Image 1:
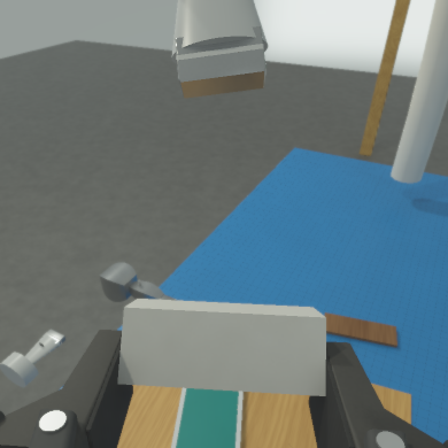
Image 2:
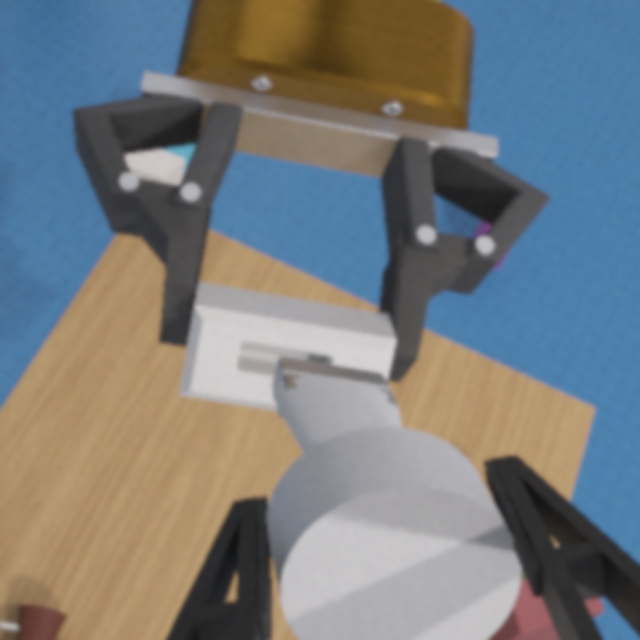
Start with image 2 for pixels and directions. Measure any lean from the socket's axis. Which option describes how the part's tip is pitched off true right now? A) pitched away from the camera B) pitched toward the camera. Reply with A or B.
B
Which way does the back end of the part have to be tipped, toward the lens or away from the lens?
Toward the lens
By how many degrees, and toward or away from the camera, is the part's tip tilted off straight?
6 degrees, toward the camera.
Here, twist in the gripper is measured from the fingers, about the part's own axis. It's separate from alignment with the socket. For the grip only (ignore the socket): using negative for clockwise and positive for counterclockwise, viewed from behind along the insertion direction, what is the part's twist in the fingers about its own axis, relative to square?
-23°
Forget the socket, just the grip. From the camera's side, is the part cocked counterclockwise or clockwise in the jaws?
clockwise
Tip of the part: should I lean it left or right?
Right.
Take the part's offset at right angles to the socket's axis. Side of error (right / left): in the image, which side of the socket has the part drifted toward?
Right
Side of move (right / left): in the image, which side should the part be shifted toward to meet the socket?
Left
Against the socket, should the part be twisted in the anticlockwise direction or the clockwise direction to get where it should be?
anticlockwise
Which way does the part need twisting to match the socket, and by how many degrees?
Counterclockwise, 3°
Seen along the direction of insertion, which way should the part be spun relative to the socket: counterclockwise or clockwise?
It should be spun counterclockwise.
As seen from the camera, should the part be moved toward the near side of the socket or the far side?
far
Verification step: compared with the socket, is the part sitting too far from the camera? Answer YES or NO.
NO
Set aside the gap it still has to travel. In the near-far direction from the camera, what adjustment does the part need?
Move it farther from the camera.
